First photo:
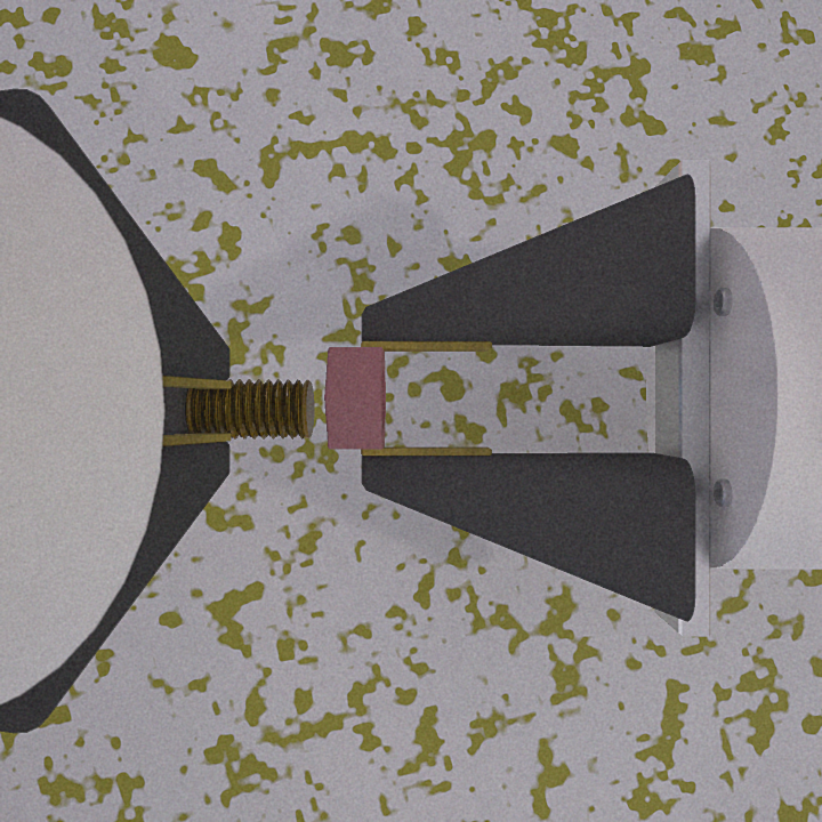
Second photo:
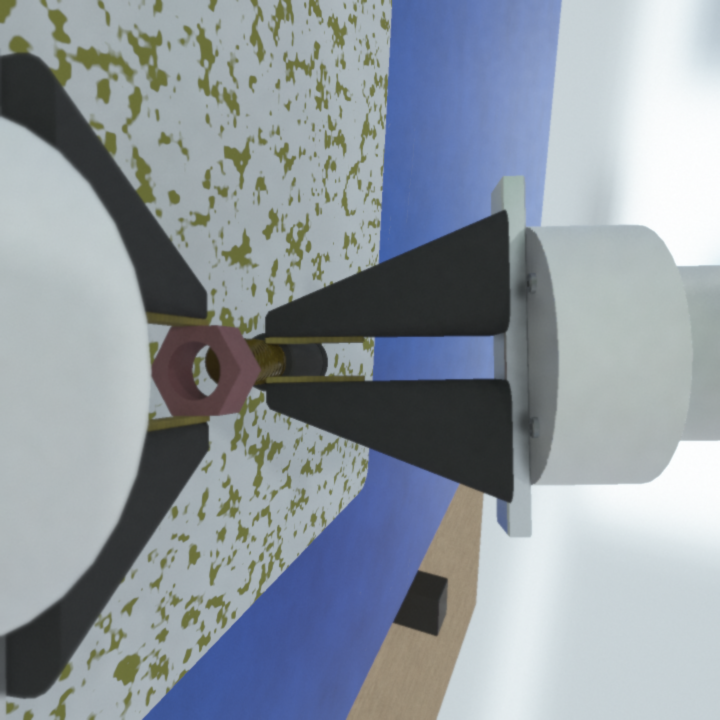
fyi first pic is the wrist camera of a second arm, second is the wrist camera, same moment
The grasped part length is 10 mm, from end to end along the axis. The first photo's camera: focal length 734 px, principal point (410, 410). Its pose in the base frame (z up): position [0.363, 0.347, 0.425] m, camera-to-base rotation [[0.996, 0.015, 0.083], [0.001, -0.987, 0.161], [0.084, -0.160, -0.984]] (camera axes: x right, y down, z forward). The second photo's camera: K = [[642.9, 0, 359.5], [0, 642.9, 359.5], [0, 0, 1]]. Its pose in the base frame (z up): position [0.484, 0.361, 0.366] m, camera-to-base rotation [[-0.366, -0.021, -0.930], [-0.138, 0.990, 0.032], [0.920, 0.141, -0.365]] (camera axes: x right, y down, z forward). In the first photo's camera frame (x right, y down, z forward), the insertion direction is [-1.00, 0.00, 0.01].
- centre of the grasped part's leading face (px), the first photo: (331, 398)
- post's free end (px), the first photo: (310, 409)
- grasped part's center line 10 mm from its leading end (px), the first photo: (382, 398)
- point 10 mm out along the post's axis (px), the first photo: (361, 409)
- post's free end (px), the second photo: (225, 361)
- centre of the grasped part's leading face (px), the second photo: (217, 370)
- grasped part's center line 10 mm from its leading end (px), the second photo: (194, 370)
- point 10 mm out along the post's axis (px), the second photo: (204, 361)
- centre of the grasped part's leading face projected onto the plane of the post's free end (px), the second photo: (225, 370)
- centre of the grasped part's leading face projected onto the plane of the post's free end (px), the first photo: (310, 398)

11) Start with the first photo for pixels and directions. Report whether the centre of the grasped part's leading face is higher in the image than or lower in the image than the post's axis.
higher

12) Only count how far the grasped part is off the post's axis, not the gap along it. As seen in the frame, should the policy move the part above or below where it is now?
Below
